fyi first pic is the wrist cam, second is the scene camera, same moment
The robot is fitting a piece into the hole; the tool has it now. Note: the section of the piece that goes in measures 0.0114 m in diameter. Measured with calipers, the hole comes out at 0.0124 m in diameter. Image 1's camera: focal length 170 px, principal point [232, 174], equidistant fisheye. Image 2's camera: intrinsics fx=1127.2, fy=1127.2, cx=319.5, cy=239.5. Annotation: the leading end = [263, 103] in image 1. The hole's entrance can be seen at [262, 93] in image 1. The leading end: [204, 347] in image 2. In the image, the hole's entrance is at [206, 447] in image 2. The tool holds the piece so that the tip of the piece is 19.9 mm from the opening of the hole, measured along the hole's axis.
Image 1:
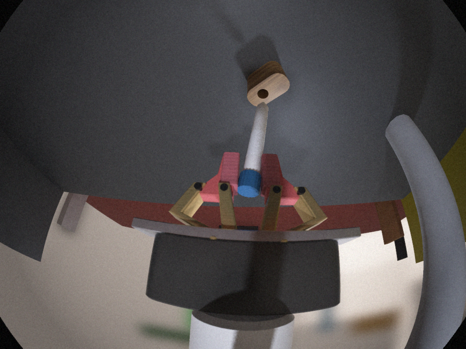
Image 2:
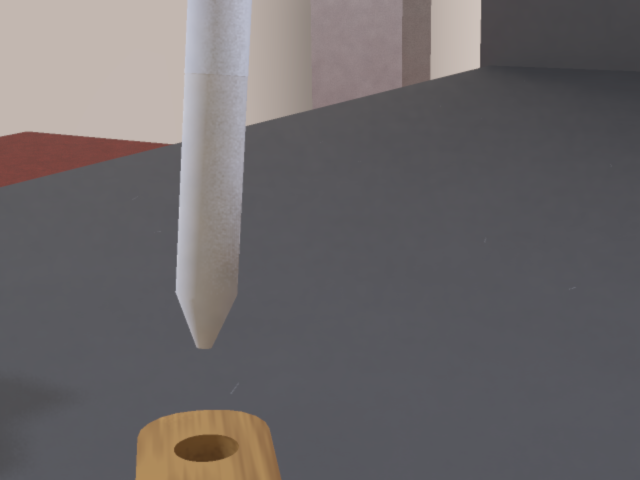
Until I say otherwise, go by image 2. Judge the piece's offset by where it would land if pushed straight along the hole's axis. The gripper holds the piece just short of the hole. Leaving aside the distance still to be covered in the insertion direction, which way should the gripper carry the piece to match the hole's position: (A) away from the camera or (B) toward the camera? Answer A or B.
B
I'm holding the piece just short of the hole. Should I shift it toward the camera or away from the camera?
I should shift it toward the camera.
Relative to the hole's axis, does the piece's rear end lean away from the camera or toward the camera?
away
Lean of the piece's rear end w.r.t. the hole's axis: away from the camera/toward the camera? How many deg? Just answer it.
6° away
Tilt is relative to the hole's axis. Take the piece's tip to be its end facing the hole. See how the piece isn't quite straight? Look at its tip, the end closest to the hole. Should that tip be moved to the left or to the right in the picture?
Right
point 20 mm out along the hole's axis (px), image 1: [264, 102]
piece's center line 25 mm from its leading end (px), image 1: [261, 116]
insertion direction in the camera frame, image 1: [0.07, -0.82, 0.57]
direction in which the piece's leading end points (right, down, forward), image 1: [0.21, -0.81, 0.55]
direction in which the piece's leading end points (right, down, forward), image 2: [-0.06, 0.99, 0.13]
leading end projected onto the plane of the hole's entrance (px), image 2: [208, 445]
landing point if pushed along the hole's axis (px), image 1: [262, 94]
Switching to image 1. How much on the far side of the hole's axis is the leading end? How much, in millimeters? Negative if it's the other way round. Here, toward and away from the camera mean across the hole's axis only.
0.1
